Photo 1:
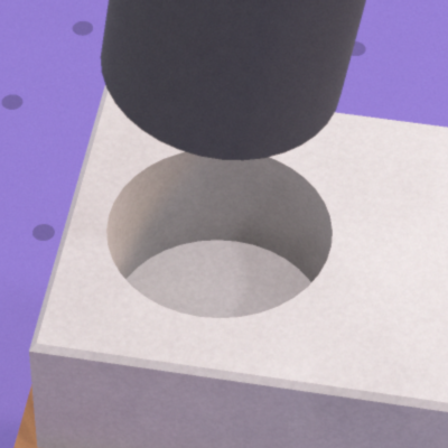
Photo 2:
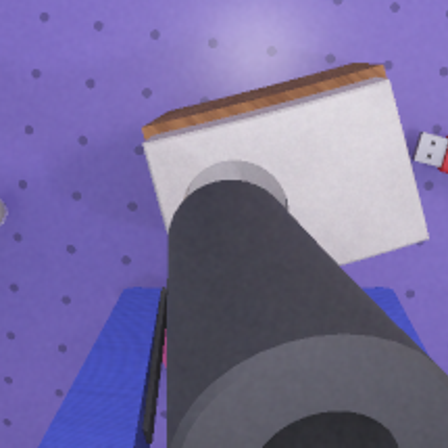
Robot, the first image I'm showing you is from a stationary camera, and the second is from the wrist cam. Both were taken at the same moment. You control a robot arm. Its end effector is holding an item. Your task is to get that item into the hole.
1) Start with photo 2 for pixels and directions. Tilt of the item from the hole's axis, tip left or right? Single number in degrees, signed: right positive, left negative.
-7
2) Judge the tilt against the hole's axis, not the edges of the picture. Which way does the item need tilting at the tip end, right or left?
Right
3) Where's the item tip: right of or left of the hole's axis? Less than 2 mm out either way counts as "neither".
neither
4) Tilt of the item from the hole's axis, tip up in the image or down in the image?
Down
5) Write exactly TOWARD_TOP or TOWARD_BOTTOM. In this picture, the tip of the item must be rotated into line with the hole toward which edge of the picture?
TOWARD_TOP
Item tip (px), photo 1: (221, 69)
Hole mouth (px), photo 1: (219, 230)
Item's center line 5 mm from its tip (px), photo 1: (227, 39)
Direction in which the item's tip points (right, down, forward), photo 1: [-0.13, 0.59, 0.80]
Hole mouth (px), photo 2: (235, 211)
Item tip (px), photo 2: (230, 240)
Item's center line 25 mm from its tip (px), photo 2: (241, 267)
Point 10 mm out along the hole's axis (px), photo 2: (233, 220)
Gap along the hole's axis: 29.6 mm
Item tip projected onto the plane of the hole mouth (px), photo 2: (234, 212)
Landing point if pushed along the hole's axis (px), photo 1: (218, 230)
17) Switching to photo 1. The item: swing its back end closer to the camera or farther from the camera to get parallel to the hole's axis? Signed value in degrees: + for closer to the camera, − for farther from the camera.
-1
